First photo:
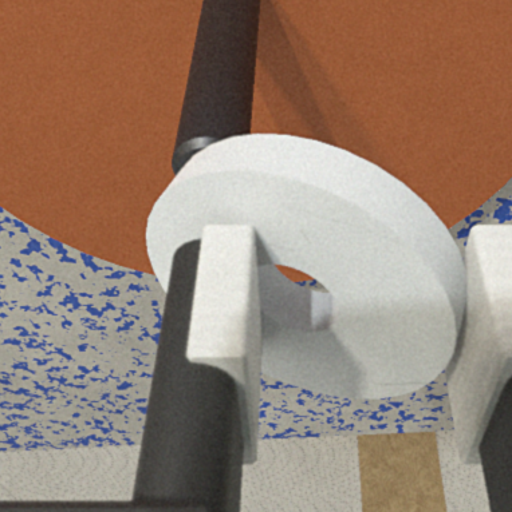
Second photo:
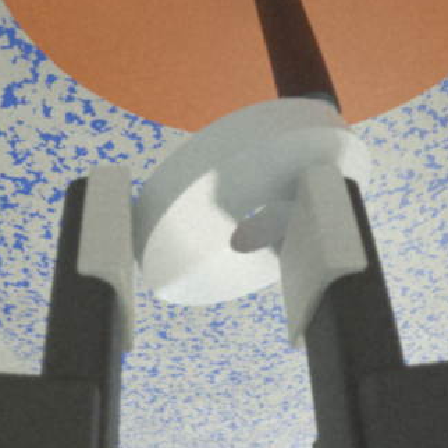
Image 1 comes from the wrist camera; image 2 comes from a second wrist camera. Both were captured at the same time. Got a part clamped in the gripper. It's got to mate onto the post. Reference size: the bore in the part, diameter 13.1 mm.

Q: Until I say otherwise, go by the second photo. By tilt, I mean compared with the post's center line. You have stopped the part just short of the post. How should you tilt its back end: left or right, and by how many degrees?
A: Left, 20.6°

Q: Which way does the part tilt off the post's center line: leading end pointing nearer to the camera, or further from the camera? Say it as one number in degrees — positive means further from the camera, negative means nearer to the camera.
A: -6.7

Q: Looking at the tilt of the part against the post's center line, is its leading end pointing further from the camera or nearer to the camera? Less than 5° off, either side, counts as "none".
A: Nearer

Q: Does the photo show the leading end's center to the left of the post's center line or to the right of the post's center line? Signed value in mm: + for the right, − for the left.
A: -15.6

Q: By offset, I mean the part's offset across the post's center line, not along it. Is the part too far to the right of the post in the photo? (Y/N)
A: N
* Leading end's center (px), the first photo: (311, 260)
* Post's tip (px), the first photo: (209, 171)
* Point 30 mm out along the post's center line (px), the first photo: (188, 327)
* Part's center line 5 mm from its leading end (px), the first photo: (298, 286)
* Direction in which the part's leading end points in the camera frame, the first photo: [0.37, -0.67, 0.65]
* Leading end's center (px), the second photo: (244, 197)
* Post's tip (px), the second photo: (313, 118)
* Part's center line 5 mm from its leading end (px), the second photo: (258, 218)
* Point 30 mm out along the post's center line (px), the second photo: (346, 241)
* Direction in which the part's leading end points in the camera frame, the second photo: [-0.37, -0.67, 0.64]
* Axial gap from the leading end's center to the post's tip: 19.5 mm
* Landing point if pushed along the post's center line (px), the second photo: (234, 121)
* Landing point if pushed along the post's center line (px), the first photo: (309, 166)
